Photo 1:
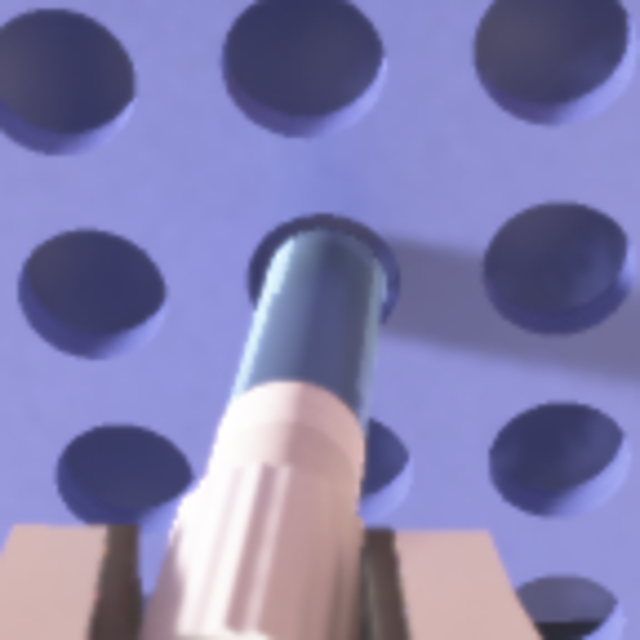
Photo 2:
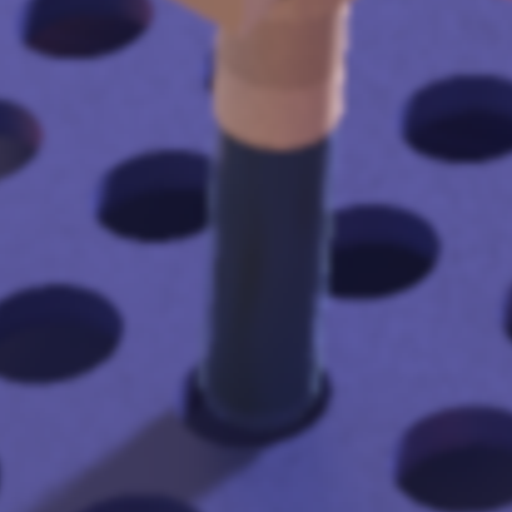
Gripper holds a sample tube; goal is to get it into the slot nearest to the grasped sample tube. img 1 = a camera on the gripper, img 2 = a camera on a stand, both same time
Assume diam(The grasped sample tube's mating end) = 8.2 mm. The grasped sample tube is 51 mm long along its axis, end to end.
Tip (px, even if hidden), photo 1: (327, 278)
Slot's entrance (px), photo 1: (323, 282)
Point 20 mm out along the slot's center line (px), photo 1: (314, 445)
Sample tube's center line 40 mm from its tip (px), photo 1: (261, 590)
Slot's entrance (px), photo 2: (253, 395)
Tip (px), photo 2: (258, 393)
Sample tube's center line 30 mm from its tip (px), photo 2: (280, 48)
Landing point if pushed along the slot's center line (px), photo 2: (259, 400)
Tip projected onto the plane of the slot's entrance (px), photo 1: (327, 274)
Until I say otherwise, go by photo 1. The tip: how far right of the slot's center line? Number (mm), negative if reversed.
+0.3
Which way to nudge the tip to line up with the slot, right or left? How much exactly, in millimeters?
Left, 0.3 mm
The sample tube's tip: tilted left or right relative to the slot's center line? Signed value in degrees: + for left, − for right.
-4
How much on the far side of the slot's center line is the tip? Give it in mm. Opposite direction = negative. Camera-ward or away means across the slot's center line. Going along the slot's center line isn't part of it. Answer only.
-0.6
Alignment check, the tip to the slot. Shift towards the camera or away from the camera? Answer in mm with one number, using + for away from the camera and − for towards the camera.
+0.6
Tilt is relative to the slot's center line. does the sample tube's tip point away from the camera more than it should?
yes
